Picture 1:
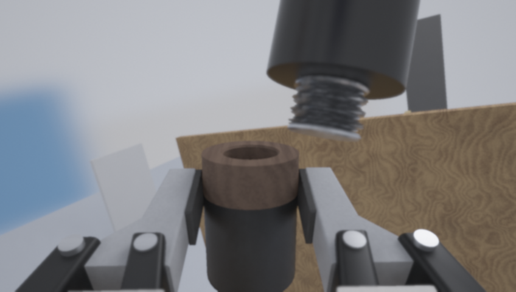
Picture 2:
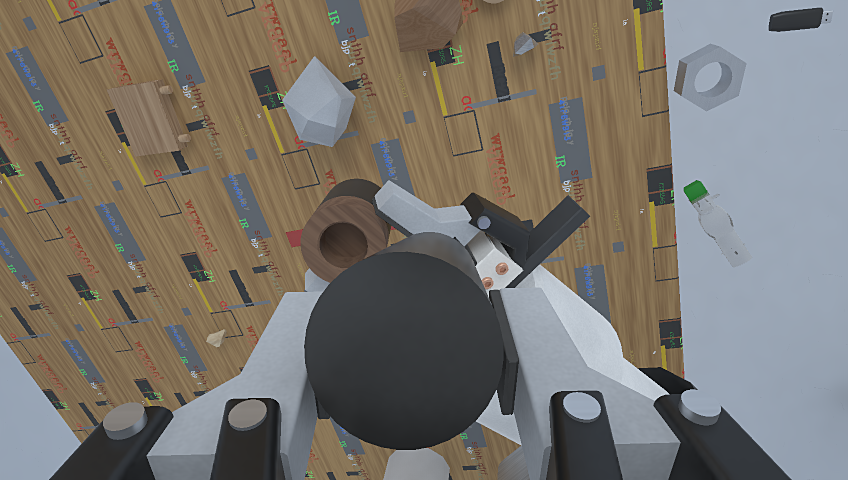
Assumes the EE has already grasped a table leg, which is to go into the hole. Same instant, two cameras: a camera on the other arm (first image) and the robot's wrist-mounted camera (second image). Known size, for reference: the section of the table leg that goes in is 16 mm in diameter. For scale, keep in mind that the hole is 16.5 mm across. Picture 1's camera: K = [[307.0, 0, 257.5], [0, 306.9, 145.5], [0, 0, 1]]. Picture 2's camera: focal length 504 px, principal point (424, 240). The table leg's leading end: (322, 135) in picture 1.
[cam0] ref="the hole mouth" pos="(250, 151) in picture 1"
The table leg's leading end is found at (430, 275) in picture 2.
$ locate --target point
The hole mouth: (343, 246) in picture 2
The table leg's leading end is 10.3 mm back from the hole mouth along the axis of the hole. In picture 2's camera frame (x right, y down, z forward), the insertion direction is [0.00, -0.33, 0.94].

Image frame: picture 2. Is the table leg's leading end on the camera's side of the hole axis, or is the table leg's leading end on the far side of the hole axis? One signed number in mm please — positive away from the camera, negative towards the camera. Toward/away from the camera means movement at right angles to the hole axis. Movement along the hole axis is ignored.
0

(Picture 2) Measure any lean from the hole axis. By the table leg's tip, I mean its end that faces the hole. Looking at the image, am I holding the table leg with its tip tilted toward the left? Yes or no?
No

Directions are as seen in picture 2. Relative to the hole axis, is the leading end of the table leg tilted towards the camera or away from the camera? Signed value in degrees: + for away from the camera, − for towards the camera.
16

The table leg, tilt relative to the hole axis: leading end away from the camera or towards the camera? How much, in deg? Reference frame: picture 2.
away, 16°
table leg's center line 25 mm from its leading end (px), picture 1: (343, 19)
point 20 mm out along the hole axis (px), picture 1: (250, 83)
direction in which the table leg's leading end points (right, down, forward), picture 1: [-0.18, 0.98, -0.01]
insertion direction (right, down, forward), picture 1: [0.00, 0.97, 0.24]
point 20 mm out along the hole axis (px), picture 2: (333, 269)
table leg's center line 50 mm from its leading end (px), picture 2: (422, 298)
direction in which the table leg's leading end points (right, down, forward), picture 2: [0.05, -0.04, 1.00]
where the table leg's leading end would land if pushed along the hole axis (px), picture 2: (430, 263)
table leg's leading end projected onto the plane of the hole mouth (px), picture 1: (320, 181)

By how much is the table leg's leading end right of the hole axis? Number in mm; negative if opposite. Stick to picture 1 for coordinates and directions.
18

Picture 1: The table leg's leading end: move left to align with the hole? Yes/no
yes

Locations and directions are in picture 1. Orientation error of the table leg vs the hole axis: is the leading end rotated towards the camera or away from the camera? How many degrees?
towards, 15°
